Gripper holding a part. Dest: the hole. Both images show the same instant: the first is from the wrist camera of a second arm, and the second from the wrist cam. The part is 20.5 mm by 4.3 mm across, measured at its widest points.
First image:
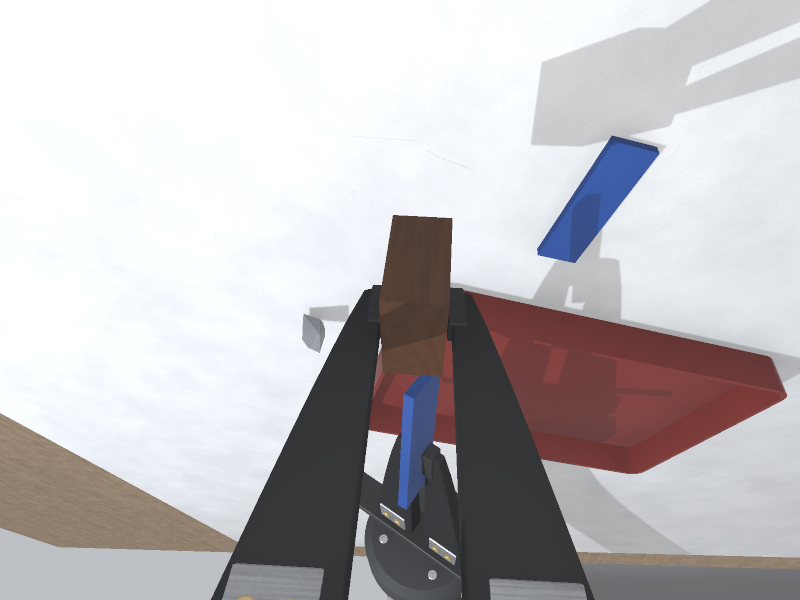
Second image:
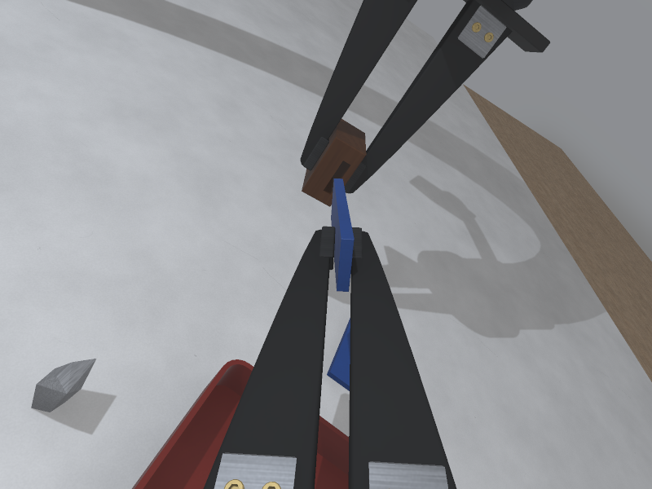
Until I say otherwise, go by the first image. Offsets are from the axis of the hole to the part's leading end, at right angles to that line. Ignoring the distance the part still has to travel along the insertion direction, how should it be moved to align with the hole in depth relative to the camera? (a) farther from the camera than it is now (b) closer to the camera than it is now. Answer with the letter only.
a
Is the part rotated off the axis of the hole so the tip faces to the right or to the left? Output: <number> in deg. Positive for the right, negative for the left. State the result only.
1
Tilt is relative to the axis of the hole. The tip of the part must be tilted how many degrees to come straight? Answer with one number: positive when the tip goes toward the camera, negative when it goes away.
+10°
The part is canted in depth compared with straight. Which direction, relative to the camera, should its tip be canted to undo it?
Toward the camera
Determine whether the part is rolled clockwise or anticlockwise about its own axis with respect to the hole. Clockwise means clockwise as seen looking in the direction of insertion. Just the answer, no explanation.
anticlockwise
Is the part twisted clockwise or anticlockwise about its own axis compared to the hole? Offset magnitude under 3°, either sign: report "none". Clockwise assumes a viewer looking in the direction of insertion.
anticlockwise
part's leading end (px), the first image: (422, 379)
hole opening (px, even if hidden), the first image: (425, 328)
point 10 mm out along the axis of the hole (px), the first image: (424, 347)
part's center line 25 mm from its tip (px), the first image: (419, 423)
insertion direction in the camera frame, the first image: [-0.01, -0.68, -0.74]
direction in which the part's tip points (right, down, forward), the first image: [0.03, -0.79, -0.61]
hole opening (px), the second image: (336, 178)
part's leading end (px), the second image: (336, 198)
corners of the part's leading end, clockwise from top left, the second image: (333, 178), (342, 178), (339, 218), (330, 217)
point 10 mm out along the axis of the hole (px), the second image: (336, 186)
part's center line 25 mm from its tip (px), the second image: (339, 217)
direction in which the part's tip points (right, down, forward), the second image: [-0.01, -0.43, 0.90]
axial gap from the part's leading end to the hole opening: 26.8 mm
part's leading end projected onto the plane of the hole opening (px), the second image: (338, 175)
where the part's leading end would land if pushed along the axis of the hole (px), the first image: (425, 333)
